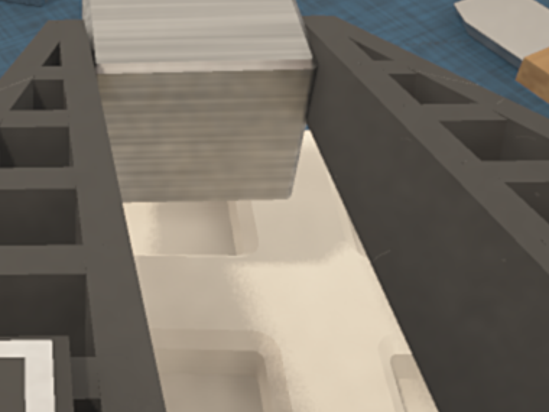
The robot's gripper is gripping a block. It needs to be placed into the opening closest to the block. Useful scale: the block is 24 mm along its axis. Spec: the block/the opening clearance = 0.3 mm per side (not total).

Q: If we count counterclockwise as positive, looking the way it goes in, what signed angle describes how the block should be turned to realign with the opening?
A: -2°

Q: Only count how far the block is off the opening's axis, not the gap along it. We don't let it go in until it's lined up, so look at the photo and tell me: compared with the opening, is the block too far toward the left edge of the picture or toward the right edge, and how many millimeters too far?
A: Toward the right edge, 3.6 mm

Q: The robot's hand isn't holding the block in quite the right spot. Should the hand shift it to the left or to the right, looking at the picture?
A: It should shift it to the left.

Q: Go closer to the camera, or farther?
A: Farther.
